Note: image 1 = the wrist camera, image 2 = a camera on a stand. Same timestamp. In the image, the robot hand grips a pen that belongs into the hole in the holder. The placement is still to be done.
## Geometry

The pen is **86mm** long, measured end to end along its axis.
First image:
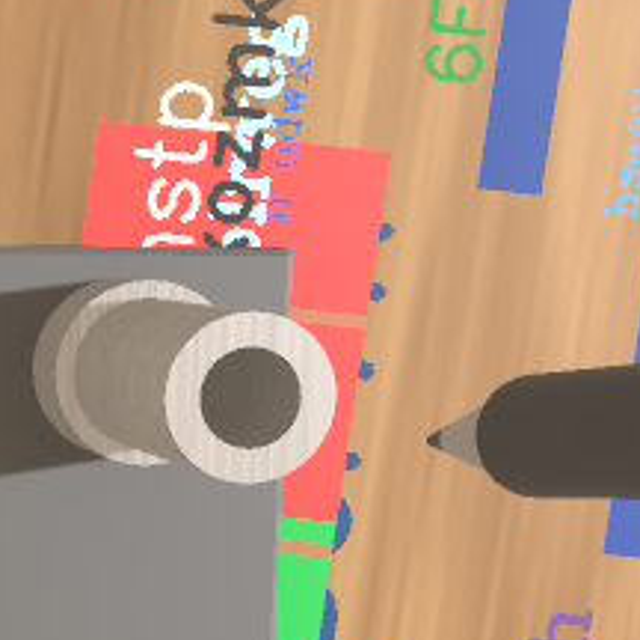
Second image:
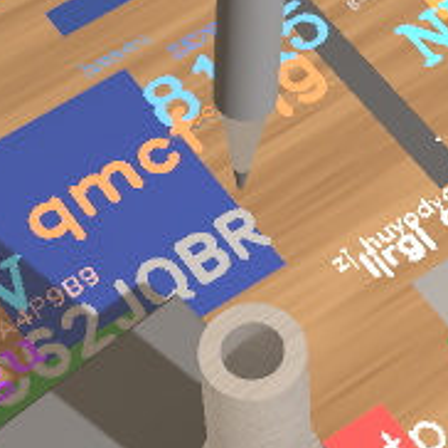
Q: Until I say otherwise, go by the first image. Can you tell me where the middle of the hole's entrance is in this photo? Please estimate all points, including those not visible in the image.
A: (250, 397)
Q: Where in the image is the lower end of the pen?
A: (432, 440)
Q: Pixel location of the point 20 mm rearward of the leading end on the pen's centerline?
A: (541, 435)
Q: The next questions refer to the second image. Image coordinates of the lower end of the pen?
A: (240, 187)
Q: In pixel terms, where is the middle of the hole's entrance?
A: (252, 350)
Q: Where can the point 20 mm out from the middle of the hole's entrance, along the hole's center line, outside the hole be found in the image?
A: (246, 279)
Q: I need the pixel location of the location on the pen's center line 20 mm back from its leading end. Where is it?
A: (245, 92)
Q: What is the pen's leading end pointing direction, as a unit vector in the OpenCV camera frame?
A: [-0.05, 0.77, 0.63]
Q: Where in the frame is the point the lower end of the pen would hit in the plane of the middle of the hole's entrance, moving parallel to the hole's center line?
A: (253, 351)
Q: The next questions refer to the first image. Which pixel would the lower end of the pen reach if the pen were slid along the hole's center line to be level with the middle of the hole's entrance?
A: (253, 397)
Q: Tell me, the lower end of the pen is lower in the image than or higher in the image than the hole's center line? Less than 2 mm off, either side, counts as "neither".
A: neither
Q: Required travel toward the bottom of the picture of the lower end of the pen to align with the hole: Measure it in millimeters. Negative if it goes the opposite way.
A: 0
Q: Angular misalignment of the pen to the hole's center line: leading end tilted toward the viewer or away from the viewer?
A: Away
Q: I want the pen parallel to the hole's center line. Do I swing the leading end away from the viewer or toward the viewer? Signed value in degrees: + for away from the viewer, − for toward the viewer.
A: -2
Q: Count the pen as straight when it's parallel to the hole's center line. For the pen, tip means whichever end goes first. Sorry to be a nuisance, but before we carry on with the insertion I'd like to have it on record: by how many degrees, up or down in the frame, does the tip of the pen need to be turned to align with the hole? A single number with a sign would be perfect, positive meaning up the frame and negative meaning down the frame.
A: +6°
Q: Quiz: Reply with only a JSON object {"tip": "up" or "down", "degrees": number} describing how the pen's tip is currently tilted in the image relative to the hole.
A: {"tip": "down", "degrees": 6}
